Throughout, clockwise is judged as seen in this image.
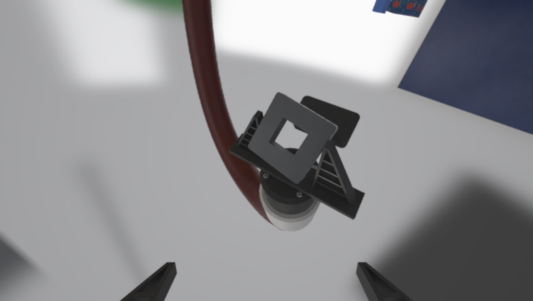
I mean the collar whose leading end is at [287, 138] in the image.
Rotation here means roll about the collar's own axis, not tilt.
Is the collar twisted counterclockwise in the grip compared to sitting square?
no
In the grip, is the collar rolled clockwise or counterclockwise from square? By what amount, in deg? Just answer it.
9.7 deg clockwise
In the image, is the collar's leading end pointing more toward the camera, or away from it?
toward
